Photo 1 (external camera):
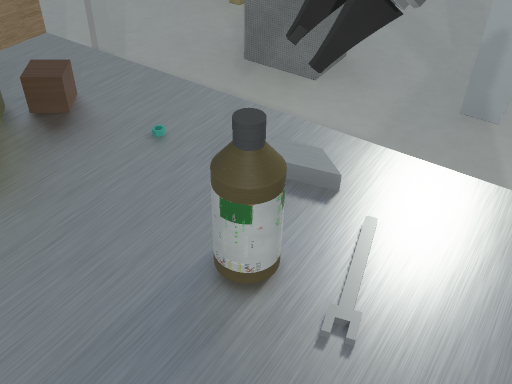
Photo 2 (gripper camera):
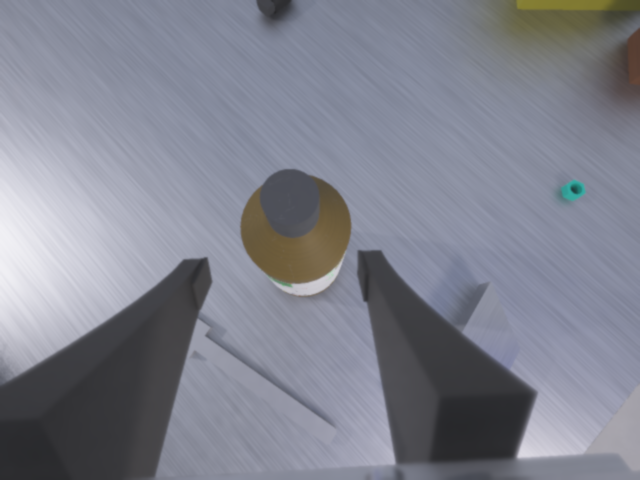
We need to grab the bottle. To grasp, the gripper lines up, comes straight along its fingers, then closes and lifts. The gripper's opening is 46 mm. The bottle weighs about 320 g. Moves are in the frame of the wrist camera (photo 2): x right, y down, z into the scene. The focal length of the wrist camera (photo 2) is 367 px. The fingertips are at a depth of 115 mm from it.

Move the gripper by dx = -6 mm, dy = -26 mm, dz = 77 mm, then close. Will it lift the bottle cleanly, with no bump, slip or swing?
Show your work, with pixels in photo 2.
Open fingertips: (242, 207) and (330, 204)
Their height above the table: 144 mm
Way in: clear.
The fingers overlap it by 26 mm from their tips.
Width at the pads: 27 mm
Once gripped, the pads press on it head-on.
Weight: about 320 g
Center of mass: (299, 243)
The pads can hold that.
Answer: Yes.

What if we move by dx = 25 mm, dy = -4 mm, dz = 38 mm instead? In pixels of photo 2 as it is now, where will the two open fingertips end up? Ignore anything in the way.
(297, 252) and (407, 247)

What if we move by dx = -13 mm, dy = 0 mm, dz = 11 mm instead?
(181, 266) and (315, 260)
